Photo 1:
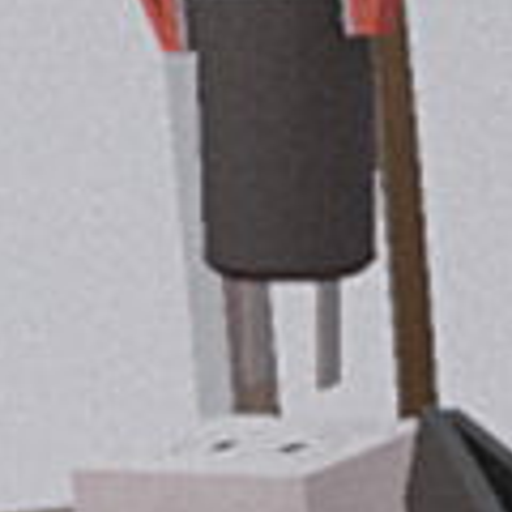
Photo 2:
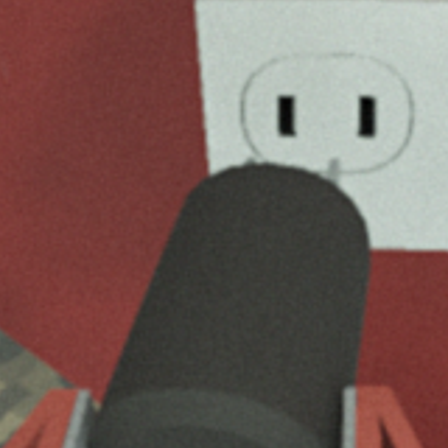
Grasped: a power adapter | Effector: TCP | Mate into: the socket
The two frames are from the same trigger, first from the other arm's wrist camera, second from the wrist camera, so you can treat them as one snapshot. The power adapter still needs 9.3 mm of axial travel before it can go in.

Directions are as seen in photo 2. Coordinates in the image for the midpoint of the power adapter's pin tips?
(294, 173)
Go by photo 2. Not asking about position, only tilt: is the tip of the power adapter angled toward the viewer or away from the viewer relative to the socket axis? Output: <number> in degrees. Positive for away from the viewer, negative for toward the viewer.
1
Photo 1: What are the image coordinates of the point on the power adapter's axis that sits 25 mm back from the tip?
(290, 227)
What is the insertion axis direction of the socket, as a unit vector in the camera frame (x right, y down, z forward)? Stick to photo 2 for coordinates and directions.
[0.03, -0.74, 0.67]
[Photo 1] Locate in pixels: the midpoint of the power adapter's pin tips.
(293, 384)
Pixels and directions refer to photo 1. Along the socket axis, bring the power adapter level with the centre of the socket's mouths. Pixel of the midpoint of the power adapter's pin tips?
(297, 441)
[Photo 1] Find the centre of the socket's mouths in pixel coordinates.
(257, 447)
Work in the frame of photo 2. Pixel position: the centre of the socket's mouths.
(326, 116)
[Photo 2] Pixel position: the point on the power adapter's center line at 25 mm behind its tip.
(267, 271)
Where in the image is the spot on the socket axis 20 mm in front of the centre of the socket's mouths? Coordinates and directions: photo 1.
(246, 322)
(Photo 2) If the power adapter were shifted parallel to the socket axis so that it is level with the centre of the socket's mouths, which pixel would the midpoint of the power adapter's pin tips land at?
(297, 143)
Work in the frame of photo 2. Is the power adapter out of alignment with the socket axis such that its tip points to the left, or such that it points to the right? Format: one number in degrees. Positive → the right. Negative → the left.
5
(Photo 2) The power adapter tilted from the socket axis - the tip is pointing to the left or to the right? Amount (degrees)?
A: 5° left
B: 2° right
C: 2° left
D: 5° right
D
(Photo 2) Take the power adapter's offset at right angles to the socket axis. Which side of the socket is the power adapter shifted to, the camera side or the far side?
The far side, 5.4 mm.
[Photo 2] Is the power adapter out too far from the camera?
Yes
